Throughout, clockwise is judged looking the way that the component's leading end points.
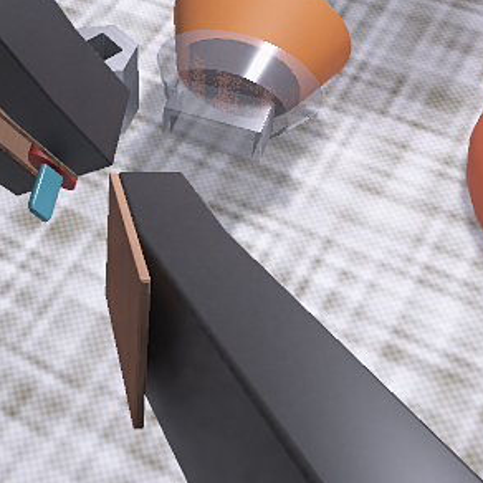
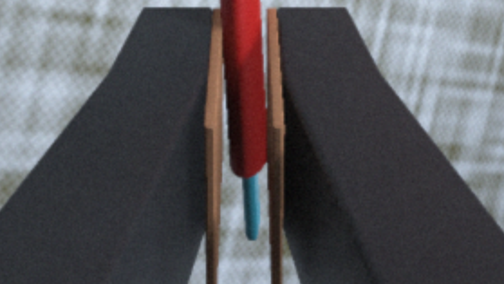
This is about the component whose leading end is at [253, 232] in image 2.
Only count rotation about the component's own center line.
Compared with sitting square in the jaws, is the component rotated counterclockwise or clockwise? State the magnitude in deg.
clockwise, 6 degrees
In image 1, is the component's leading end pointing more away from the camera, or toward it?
toward
